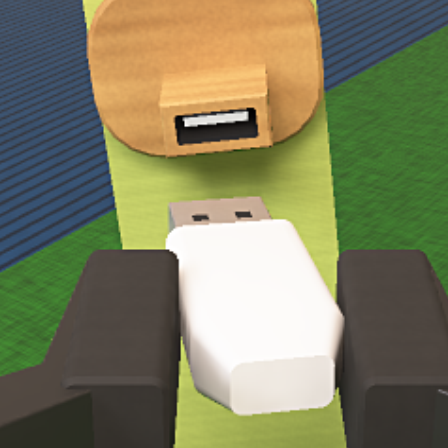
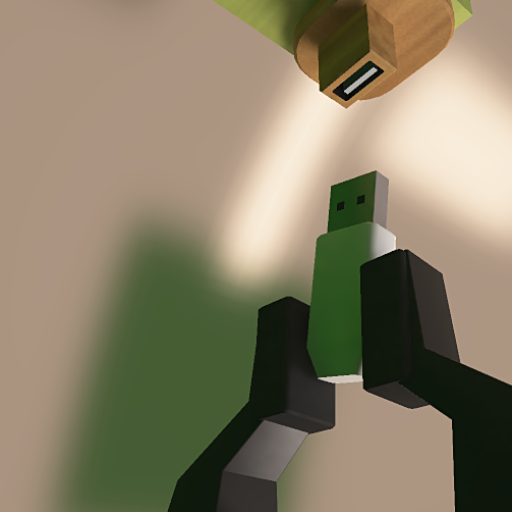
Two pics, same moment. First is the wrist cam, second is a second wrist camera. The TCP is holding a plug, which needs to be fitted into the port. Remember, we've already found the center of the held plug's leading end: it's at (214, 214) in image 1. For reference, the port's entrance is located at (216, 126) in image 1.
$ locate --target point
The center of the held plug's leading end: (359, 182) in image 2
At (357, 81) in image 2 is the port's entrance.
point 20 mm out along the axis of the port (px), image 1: (214, 180)
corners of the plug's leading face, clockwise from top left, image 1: (167, 201), (261, 195), (260, 227), (168, 234)
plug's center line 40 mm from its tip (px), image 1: (280, 380)
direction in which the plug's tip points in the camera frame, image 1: [-0.17, -0.32, 0.93]
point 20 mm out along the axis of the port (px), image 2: (362, 152)
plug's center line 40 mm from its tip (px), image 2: (345, 374)
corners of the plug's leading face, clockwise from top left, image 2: (330, 185), (376, 169), (389, 178), (344, 193)
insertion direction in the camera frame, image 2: [-0.03, -0.90, 0.42]
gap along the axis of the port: 28.1 mm
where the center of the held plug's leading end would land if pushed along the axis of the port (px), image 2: (353, 79)
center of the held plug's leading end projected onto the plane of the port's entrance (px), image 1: (217, 133)
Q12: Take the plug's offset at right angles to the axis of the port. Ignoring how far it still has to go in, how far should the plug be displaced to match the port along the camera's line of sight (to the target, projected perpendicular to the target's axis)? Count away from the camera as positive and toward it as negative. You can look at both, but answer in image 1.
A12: -1.2 mm
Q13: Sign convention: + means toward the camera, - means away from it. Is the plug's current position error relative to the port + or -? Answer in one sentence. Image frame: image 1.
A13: The error is -.
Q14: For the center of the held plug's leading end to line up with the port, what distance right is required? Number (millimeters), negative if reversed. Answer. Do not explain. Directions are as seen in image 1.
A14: -0.3
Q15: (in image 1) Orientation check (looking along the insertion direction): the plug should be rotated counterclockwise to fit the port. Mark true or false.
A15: True
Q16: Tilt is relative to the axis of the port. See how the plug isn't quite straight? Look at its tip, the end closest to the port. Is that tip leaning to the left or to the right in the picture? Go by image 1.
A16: Left
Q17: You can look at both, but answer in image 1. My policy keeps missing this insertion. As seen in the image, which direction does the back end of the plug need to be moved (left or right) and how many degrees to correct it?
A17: Left, 10 degrees
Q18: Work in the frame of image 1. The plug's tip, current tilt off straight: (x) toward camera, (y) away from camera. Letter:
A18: y
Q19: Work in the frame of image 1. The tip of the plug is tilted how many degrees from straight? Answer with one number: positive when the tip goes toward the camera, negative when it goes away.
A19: -3°
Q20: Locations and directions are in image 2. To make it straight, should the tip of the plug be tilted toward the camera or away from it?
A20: The tip should be tilted 8° away from the camera.
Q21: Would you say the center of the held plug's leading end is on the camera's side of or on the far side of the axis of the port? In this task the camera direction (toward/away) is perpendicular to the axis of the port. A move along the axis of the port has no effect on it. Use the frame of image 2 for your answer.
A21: camera's side
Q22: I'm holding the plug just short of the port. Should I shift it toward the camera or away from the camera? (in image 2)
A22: I should shift it away from the camera.
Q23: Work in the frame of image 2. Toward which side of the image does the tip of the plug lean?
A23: Right
